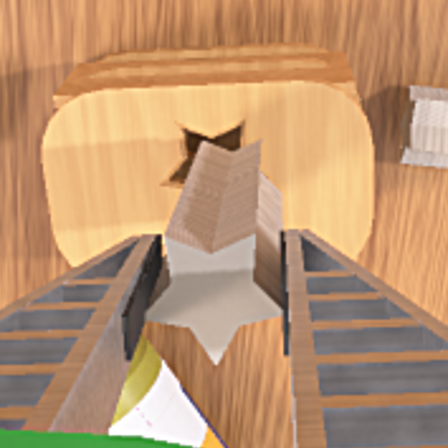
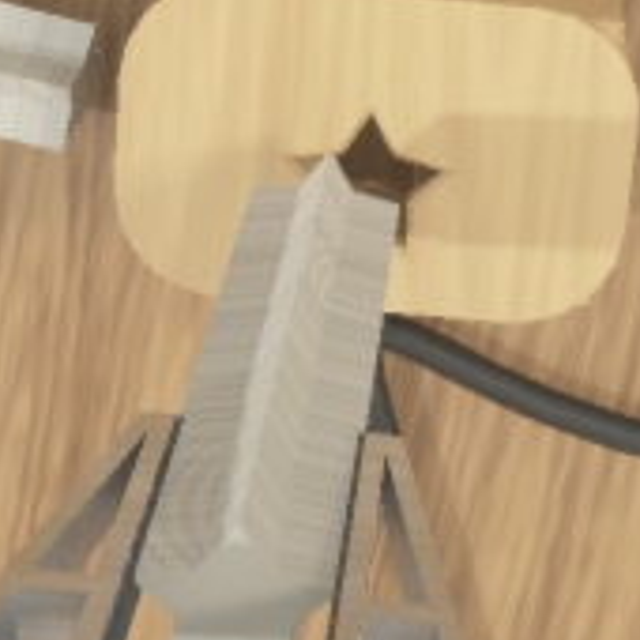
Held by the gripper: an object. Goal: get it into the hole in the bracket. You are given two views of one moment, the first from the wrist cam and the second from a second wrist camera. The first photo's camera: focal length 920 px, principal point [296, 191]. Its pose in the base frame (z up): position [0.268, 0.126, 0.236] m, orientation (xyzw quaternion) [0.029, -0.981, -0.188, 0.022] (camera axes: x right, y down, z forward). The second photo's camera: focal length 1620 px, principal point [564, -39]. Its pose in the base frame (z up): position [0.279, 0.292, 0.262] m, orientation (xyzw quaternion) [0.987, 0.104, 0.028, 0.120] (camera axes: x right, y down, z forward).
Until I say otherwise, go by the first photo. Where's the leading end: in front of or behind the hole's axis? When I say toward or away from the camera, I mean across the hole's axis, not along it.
In front
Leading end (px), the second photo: [324, 217]
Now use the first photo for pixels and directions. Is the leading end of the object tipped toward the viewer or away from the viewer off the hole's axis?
Away
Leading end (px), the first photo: [233, 178]
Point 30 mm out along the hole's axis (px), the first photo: [206, 217]
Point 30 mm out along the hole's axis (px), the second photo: [344, 278]
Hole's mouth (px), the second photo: [365, 189]
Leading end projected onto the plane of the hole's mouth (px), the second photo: [332, 189]
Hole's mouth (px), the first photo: [214, 165]
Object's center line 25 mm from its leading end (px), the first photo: [228, 207]
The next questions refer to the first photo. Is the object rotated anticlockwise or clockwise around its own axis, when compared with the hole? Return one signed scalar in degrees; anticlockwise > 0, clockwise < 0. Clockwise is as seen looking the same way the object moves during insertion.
-1
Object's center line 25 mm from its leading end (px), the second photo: [300, 321]
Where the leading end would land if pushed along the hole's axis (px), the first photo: [235, 162]
